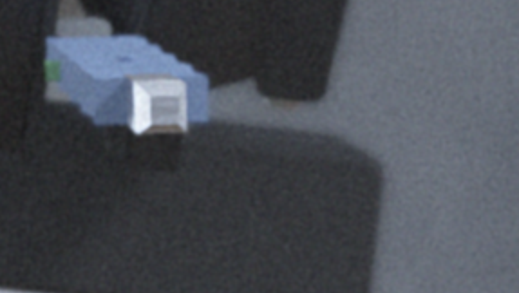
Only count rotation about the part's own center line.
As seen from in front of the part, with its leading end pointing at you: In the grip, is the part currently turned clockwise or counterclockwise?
Counterclockwise
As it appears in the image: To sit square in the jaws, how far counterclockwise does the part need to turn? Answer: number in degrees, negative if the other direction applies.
-8
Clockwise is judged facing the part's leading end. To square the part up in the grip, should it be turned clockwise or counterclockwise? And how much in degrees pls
Clockwise, 8 deg
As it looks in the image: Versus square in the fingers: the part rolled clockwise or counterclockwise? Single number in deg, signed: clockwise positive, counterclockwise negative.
-8
